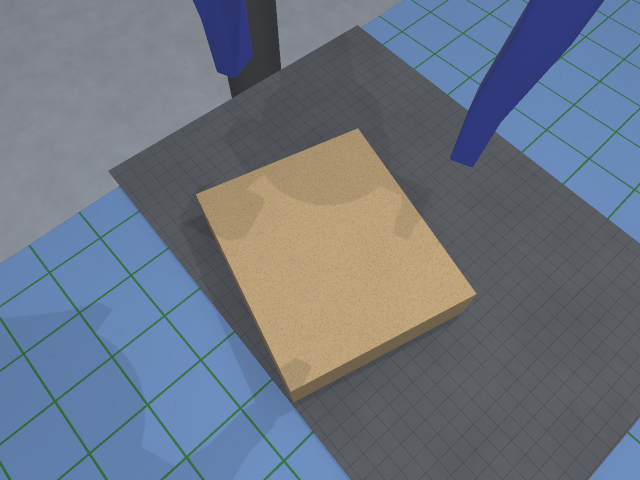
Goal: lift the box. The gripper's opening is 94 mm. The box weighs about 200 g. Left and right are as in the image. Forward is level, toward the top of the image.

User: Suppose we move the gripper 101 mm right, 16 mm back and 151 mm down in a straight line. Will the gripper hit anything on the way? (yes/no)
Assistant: no
